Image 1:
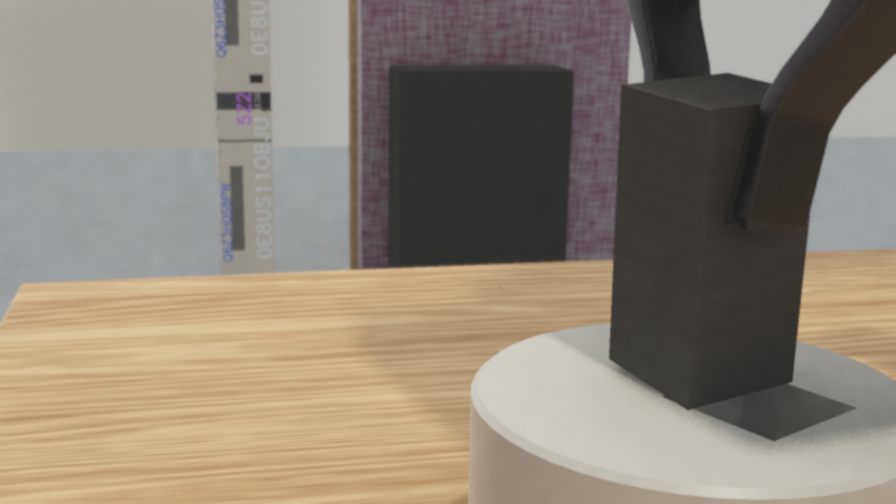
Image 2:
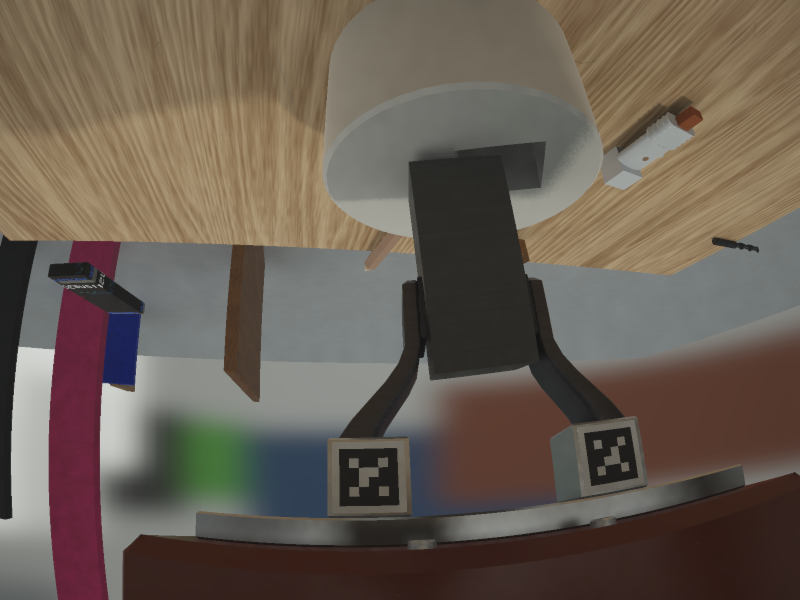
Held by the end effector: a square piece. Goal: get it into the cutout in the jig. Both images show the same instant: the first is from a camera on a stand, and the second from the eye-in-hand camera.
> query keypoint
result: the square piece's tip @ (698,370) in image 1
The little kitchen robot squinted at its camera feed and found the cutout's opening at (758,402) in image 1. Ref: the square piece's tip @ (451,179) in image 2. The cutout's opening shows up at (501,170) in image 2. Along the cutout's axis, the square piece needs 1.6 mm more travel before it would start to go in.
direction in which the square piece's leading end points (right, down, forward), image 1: [0.01, 0.94, 0.33]
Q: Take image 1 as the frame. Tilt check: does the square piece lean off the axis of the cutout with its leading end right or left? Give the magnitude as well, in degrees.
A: 0°
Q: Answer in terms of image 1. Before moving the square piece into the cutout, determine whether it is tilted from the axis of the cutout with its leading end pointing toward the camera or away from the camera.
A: away
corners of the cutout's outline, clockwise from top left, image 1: (661,396), (745,369), (857,408), (773,441)
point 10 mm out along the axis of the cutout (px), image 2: (506,201)
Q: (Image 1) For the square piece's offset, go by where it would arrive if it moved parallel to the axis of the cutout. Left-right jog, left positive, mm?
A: -11.2 mm
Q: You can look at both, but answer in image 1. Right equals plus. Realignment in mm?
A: 11.2 mm
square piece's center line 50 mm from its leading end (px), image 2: (478,358)
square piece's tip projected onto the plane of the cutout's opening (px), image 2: (450,175)
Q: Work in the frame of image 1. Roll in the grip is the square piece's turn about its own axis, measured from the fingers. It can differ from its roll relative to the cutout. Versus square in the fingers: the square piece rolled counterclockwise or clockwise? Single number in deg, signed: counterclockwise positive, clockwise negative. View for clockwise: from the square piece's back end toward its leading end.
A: 2
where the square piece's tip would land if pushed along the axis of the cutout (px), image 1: (697,378)
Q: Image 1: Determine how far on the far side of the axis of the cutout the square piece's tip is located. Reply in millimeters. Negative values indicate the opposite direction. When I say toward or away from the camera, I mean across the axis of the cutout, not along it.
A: 9.1
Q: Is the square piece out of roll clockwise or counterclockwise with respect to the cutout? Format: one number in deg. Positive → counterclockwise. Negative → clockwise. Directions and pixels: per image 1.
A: -11
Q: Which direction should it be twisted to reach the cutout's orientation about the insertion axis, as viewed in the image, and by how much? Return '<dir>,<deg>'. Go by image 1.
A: counterclockwise,11
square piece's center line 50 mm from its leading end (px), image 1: (717,110)
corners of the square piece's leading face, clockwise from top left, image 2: (408,161), (500,154), (486,195), (408,202)
